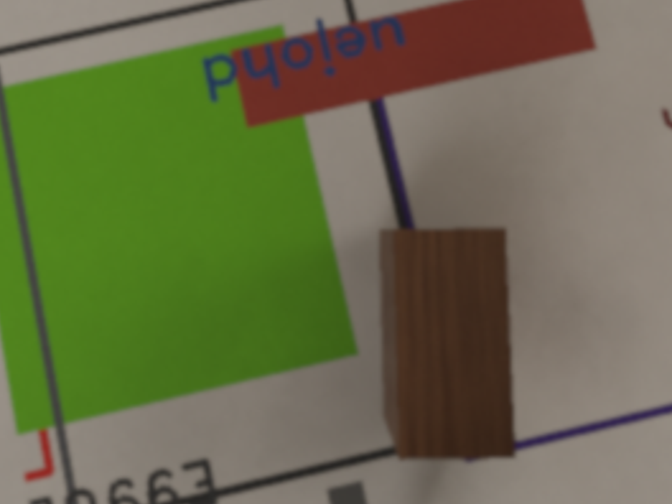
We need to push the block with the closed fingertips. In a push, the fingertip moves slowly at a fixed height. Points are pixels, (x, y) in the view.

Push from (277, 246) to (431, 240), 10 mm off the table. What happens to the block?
It slides, and turns clockwise by about 45° (seen from above).
